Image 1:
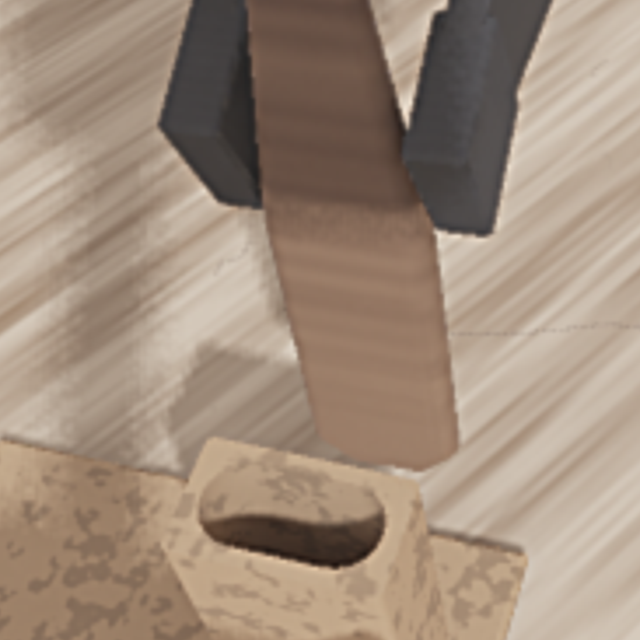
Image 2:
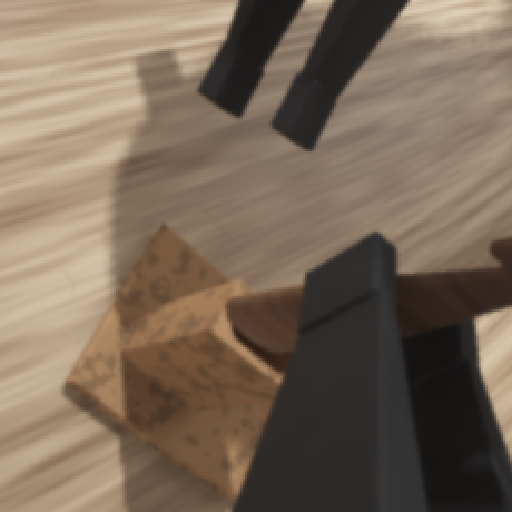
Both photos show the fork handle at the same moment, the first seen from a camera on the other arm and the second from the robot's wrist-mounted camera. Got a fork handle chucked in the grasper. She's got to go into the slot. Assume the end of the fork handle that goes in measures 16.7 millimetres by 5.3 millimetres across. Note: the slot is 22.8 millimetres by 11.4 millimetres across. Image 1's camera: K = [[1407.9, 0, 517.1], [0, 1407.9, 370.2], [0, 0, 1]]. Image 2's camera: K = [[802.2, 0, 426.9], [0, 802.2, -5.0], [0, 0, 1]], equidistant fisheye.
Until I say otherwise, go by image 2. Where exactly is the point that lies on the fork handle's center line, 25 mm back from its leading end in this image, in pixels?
(320, 316)

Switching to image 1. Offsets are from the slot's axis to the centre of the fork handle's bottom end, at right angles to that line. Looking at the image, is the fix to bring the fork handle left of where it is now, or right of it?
The fix is to bring it left.

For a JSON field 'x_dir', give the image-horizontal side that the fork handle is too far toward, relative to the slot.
right

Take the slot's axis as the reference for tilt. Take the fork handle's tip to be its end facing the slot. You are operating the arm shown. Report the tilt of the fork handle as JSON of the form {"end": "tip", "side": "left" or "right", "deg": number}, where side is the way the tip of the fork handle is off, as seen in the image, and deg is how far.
{"end": "tip", "side": "left", "deg": 2}

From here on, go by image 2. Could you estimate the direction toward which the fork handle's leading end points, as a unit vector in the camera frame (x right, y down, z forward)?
[-0.73, 0.37, 0.57]

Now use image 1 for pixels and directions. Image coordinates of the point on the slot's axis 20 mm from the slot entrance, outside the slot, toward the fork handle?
(257, 423)

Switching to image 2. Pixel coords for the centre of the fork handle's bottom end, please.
(244, 326)

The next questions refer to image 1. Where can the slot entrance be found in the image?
(291, 514)

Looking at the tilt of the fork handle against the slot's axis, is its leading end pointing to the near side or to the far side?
Near side

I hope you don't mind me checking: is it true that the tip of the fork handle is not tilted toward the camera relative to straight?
No

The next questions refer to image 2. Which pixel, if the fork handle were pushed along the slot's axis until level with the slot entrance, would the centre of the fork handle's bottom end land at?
(222, 331)

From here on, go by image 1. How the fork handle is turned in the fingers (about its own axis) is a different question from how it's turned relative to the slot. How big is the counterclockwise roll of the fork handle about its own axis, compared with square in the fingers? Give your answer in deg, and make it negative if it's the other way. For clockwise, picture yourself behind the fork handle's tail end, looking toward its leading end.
-3

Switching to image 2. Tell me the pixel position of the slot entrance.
(268, 339)

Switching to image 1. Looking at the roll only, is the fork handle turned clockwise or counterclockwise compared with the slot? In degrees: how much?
0°

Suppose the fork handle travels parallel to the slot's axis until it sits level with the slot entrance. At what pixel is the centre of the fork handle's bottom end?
(398, 489)

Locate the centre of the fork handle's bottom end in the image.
(391, 455)

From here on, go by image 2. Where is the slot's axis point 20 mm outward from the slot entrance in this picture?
(327, 324)

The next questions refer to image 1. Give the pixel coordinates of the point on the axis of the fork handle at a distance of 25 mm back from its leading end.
(363, 304)

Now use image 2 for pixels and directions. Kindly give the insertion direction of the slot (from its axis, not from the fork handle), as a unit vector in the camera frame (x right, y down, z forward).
[-0.75, 0.44, 0.50]
